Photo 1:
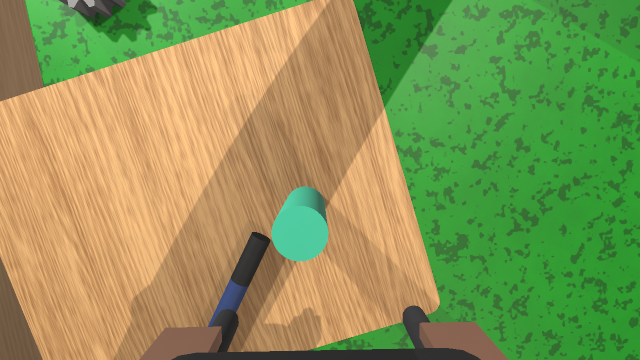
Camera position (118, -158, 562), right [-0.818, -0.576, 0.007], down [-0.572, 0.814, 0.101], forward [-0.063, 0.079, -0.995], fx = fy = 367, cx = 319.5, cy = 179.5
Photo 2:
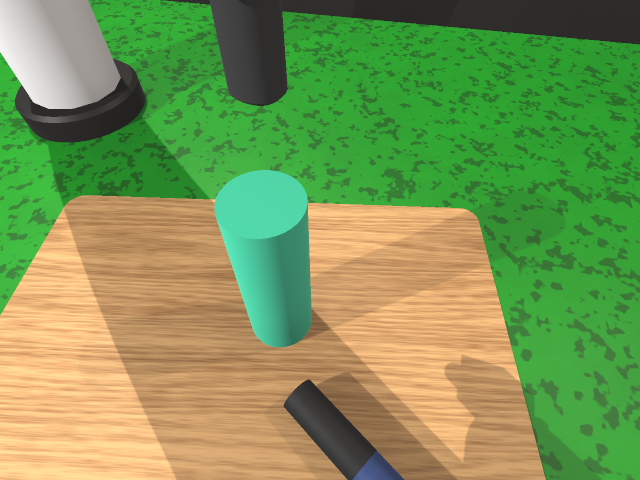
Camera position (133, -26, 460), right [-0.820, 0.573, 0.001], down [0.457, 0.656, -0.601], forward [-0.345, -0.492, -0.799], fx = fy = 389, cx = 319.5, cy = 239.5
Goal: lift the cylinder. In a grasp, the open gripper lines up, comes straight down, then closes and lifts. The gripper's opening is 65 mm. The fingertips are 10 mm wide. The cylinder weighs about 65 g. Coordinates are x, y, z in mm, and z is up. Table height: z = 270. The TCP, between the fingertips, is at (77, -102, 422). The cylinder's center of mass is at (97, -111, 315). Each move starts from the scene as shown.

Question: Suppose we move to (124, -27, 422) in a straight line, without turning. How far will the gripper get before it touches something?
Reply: All the way

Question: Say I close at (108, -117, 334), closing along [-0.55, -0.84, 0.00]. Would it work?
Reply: Yes

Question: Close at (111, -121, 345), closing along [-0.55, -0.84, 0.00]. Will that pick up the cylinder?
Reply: No

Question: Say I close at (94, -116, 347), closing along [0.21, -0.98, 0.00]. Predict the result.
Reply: It's held firmly, and lifts cleanly.

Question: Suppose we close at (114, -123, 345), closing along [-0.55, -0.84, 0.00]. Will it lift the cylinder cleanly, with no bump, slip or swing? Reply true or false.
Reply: false

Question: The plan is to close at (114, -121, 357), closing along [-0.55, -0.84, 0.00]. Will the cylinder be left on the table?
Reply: Yes.
